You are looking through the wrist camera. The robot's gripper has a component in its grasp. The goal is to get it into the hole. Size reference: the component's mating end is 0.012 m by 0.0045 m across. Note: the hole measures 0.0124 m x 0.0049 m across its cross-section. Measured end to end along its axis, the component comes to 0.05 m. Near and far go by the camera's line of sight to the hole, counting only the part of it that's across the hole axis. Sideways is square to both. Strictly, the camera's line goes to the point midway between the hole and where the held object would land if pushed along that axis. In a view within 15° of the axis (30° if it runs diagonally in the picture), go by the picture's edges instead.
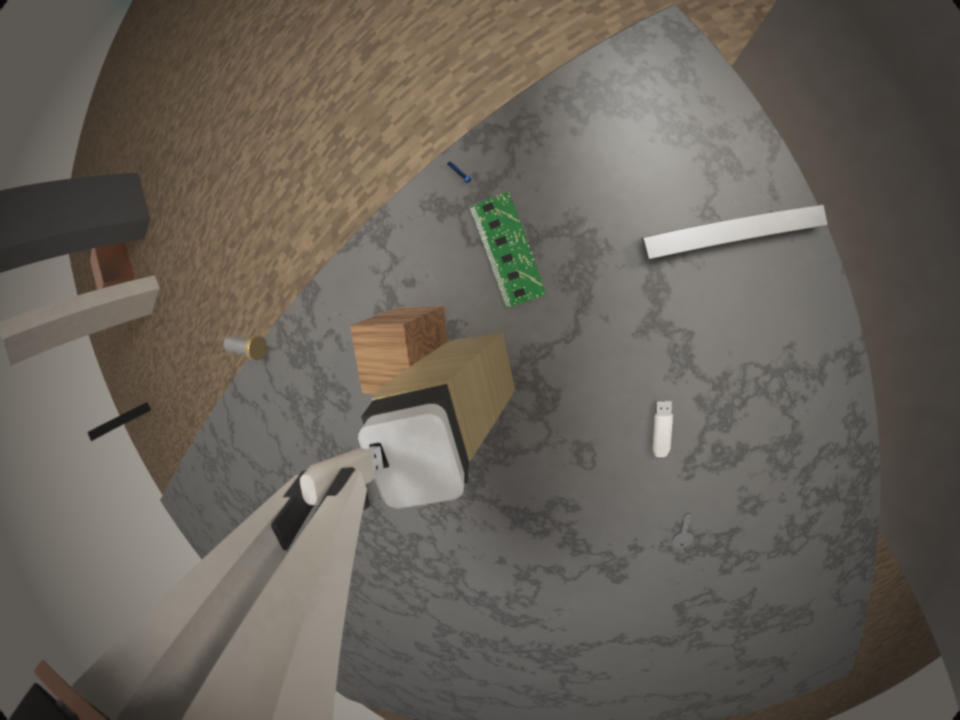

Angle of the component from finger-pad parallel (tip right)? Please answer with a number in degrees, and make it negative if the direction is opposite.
12
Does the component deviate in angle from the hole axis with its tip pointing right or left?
Right
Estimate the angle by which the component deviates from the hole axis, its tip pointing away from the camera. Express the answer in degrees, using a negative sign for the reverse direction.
6
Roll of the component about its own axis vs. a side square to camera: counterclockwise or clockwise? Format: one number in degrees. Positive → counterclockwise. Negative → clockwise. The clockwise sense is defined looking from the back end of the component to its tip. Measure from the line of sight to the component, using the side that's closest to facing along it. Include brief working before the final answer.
Across its tip, its midline runs from (376, 446) to (379, 471)
Square to the camera, that would run from (372, 447) to (383, 470)
So it's rolled about 20° clockwise
Final answer: -20
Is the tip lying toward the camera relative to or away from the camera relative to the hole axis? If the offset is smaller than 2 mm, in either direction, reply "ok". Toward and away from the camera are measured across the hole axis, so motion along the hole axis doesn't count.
ok
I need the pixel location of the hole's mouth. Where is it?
(379, 455)
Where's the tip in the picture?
(377, 459)
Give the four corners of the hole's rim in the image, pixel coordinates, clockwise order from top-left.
(370, 445), (379, 443), (388, 466), (378, 467)
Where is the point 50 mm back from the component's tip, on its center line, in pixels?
(308, 489)
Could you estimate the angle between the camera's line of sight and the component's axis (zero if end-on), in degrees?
33°
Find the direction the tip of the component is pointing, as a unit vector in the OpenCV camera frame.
[0.24, 0.02, 0.97]
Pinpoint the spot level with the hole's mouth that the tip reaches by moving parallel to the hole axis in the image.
(380, 454)
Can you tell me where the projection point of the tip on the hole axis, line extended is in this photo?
(376, 460)
